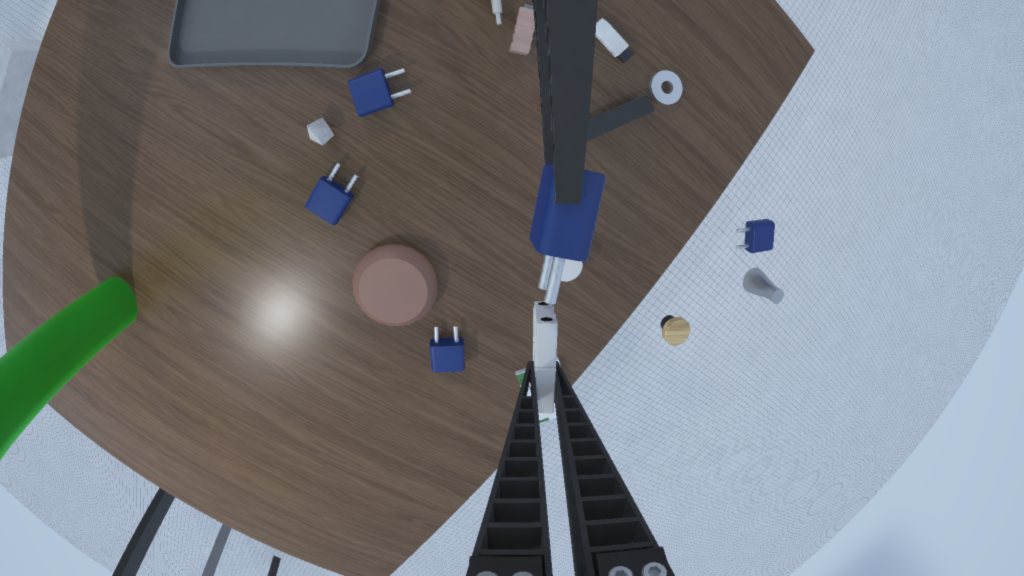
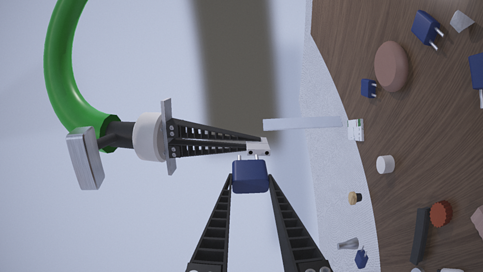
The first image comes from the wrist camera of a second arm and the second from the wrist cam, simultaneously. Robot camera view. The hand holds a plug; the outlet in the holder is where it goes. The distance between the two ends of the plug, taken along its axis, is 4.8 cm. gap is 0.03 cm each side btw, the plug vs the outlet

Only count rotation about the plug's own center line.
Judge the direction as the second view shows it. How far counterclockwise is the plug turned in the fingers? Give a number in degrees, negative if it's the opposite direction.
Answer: 2.9
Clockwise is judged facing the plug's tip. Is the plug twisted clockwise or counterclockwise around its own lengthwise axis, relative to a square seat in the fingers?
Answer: clockwise
